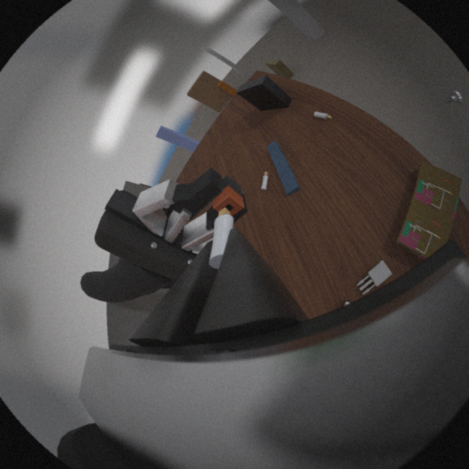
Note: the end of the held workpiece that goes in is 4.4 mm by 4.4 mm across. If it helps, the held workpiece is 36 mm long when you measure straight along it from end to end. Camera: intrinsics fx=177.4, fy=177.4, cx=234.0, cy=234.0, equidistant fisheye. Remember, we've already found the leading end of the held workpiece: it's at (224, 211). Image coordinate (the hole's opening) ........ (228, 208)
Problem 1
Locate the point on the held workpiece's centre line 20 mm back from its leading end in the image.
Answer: (222, 236)
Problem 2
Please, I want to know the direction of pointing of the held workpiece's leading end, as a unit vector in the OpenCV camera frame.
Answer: [0.00, -0.66, 0.75]
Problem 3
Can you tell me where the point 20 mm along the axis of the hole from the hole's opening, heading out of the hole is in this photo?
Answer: (230, 234)
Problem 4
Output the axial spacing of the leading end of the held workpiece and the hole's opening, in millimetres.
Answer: 6.5
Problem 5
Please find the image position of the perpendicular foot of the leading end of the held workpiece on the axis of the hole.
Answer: (229, 215)
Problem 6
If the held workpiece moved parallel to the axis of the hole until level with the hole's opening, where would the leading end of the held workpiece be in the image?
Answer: (224, 204)
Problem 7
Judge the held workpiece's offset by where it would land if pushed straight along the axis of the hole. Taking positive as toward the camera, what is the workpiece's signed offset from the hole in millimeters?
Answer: +3.2 mm
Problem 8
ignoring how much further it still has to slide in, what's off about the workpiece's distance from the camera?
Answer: it's too close
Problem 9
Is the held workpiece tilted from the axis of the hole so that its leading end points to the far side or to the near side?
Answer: far side
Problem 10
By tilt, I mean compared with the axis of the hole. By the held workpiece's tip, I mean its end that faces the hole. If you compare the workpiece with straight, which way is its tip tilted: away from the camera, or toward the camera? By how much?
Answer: Away from the camera, 8.7 degrees
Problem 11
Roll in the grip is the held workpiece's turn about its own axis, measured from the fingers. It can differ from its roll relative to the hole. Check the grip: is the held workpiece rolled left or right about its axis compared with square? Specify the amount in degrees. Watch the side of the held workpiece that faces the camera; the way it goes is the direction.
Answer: Unclear from this view: somewhere between 19.0° left and 23.0° right. I'd look again from closer, or from another side.
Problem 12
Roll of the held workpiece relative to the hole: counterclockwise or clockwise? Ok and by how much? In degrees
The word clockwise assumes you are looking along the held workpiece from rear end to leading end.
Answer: Hard to tell from this view: somewhere between 40.0° clockwise and 2.0° counterclockwise. I'd look again from closer, or from another side.
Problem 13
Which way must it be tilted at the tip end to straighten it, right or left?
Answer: left
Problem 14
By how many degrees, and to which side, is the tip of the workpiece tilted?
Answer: 4.0° to the right
